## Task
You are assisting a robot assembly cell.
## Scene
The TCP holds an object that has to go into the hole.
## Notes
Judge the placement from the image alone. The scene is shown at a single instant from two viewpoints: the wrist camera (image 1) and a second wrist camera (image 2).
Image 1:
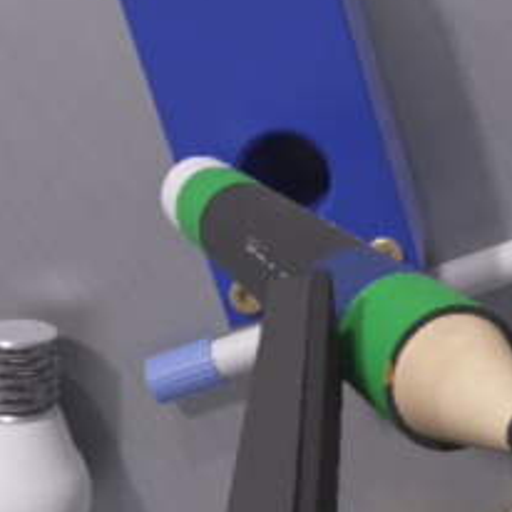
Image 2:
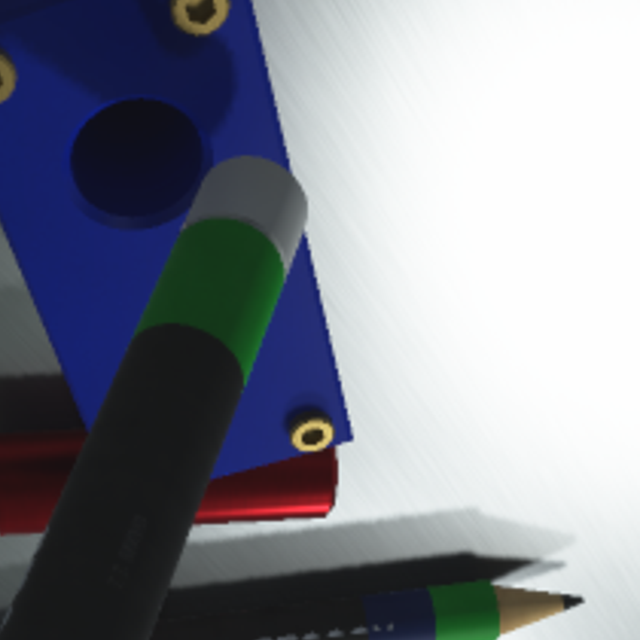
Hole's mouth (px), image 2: (137, 165)
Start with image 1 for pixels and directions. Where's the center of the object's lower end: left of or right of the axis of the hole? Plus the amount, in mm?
Left, 12.7 mm
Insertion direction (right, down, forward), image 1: [0.06, -0.24, 0.97]
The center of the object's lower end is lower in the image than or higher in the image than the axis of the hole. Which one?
Lower
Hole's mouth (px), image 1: (283, 181)
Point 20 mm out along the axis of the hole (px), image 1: (269, 204)
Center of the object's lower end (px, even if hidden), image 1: (199, 195)
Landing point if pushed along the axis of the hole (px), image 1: (209, 184)
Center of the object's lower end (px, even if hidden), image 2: (255, 200)
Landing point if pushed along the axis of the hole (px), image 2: (244, 154)
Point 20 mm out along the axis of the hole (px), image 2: (153, 267)
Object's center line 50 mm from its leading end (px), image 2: (127, 507)
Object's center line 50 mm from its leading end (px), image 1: (280, 252)
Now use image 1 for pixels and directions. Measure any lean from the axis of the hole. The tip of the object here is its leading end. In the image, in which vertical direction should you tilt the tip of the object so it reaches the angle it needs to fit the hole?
Up
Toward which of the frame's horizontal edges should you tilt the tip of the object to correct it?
Toward the top edge
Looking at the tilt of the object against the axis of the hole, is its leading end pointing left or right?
Left
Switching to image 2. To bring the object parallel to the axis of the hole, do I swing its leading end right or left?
Left
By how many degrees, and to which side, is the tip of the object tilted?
22° to the right
